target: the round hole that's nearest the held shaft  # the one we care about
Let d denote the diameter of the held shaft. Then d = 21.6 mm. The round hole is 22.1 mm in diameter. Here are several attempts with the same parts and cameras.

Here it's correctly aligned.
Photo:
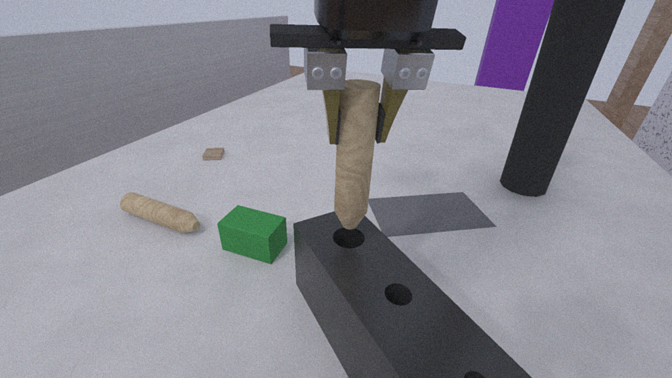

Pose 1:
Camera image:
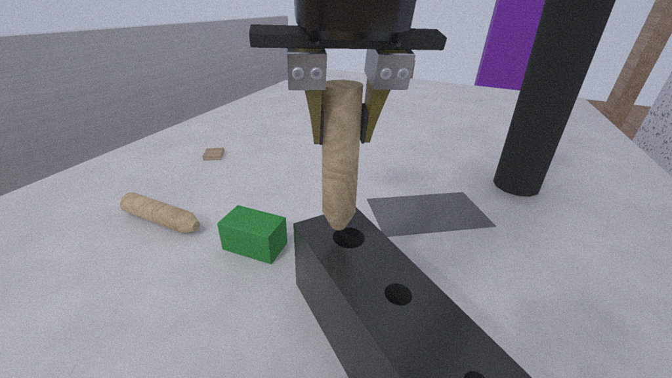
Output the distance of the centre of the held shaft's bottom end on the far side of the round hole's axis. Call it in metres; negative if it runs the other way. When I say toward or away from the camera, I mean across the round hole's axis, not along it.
-0.0013

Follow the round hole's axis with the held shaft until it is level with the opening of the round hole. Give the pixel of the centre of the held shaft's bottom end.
[337, 237]

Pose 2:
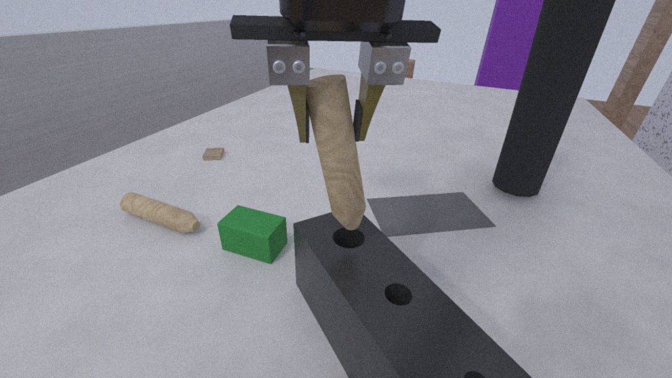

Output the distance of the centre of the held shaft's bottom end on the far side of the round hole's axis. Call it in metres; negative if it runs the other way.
-0.0060

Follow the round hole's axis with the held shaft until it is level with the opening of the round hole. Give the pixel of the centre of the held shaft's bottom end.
[350, 243]

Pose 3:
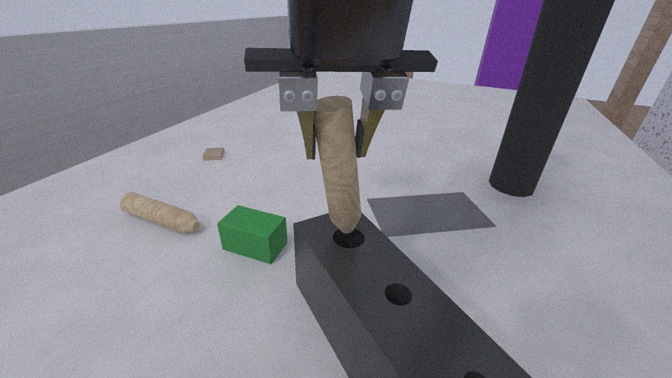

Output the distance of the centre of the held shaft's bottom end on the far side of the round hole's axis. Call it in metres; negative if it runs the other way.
0.0065

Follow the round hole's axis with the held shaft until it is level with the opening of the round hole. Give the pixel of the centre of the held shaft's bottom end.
[346, 231]

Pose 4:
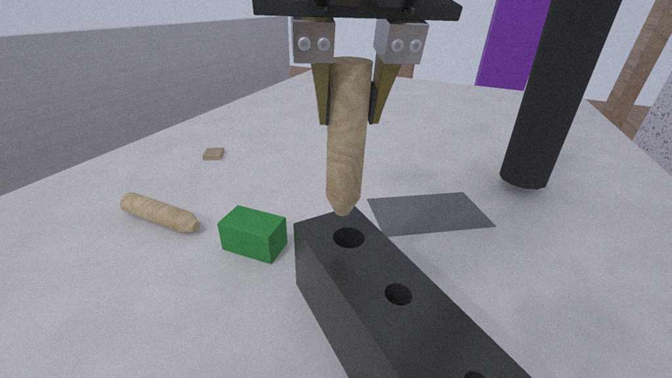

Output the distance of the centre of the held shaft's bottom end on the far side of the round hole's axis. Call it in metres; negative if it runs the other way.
-0.0017

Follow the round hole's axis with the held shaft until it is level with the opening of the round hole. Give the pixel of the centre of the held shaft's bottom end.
[340, 238]

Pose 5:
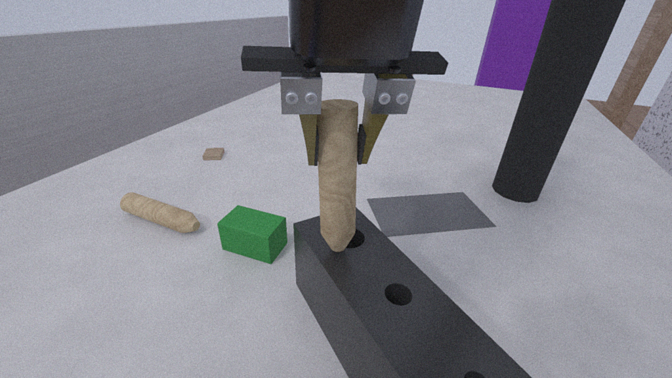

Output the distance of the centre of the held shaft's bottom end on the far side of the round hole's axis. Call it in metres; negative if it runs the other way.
-0.0136

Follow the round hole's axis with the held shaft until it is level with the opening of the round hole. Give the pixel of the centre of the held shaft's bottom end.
[337, 250]

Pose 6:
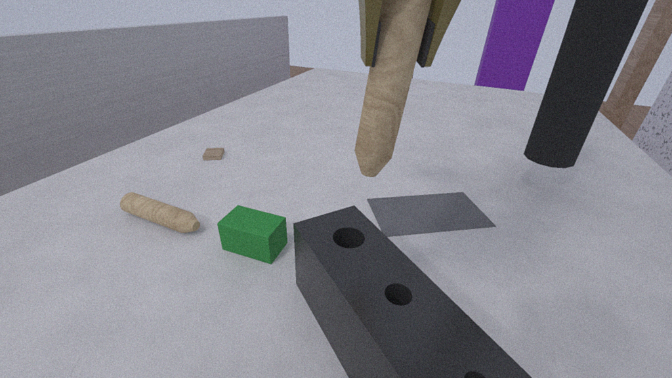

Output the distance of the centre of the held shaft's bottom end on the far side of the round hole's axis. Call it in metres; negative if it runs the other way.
-0.0026

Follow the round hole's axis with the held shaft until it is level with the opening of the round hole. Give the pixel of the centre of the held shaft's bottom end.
[361, 241]

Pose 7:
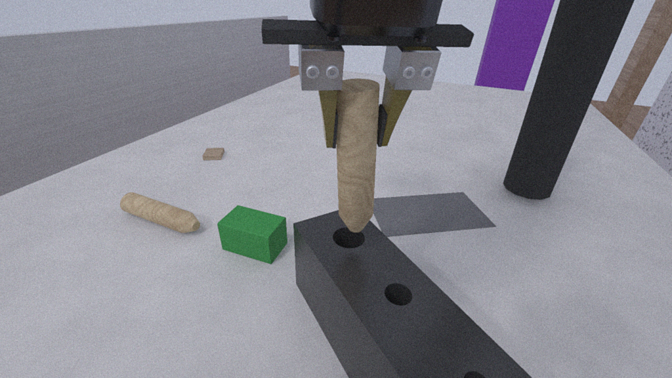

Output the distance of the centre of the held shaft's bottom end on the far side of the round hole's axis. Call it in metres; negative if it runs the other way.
-0.0055

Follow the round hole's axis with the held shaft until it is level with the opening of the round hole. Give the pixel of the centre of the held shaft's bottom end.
[354, 243]
